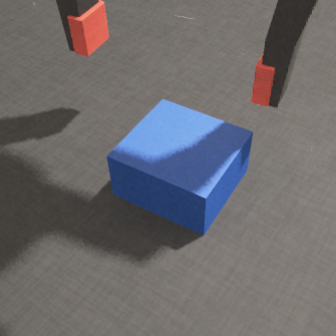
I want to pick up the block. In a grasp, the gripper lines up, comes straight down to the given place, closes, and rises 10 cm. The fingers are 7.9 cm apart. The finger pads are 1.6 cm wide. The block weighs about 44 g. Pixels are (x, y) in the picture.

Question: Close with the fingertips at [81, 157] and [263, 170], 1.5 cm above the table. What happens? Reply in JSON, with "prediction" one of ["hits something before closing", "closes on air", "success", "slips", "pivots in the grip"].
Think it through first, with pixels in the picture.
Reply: Way in: clear.
The fingers overlap it by 0.9 cm from their tips.
Width at the pads: 5.6 cm
Once gripped, the pads press on it about 10° from head-on.
Weight: about 44 g
Center of mass: [182, 163], 0.5 cm horizontally from the middle of where it's gripped
The pads can hold that.
Answer: {"prediction": "success"}
